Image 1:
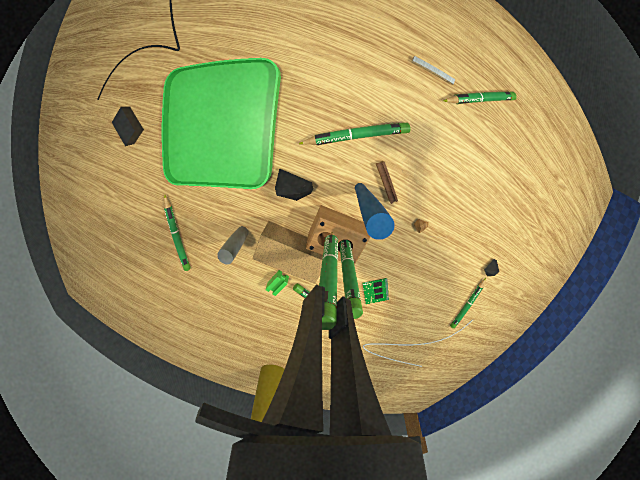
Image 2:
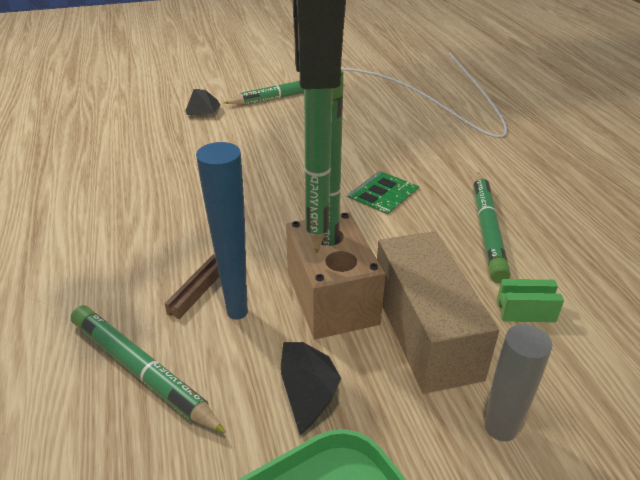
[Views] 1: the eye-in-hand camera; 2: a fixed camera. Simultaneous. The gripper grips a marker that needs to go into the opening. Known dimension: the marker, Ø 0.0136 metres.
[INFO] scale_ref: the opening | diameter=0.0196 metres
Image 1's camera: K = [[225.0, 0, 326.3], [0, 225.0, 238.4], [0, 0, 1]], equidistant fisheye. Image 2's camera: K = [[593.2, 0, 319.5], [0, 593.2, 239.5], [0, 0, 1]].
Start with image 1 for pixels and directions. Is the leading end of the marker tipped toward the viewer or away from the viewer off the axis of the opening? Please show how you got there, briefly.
If it were straight, the marker would be seen about 26° from end-on
It's seen about 24° from end-on
Its tail end leans 26 - 24 = 2° toward the viewer, so its leading end points away from the viewer
So: away
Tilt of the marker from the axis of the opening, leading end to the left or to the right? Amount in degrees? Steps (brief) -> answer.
Leading end at [332, 232]
50 mm back along its center line: [330, 254]
If it were straight, that would be at [333, 256]
The difference has a component of 2.9 px to the left
At about 1.08 px/mm, that's 2.9 / 1.08 = 2.7 mm
Its tail end leans asin(2.7 / 50) = 3° that way, so its leading end points to the right
So: 3° right
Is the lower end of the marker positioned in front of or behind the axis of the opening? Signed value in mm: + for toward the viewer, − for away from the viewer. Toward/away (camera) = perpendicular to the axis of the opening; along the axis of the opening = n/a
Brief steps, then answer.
Image 1: leading end at [332, 232], opening at [325, 239]
Image 2: leading end at [316, 252], opening at [341, 261]
Let g be the gap along the axis, d the offset away from image 1's camera, and s the offset to the right in image 1
s ≈ 7.7 mm
In image 1 it looks -7.7 mm out along the axis: 0.47 g + 0.88 d - 0.03 s = -7.7
In image 2 it looks 4.5 mm out along the axis: 0.76 g + 0.45 d + 0.47 s = 4.5
Solving: g = 9.0 mm, d = -13.3 mm
So: +13.3
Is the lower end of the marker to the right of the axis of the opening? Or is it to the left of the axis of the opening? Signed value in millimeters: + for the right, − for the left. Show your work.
Leading end at [332, 232], opening at [325, 239]
Gap along the axis ≈ 8.9 mm
Pushed straight in, it lands at [331, 229]
Its miss has a component of 6.6 px to the right
Scale that way ≈ 0.85 px/mm
Offset = 6.6 / 0.85 = 7.8 mm
So: +7.8
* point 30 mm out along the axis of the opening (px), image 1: [325, 252]
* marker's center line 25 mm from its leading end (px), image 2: [316, 220]
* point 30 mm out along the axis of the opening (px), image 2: [342, 221]
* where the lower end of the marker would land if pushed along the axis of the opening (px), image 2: [316, 264]
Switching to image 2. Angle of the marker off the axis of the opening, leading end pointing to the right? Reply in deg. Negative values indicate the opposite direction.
-1
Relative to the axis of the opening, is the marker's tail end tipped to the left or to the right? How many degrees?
1° right
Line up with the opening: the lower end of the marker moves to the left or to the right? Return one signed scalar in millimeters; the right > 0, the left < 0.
+14.9
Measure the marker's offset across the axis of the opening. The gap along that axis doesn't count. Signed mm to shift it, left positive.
-14.9 mm
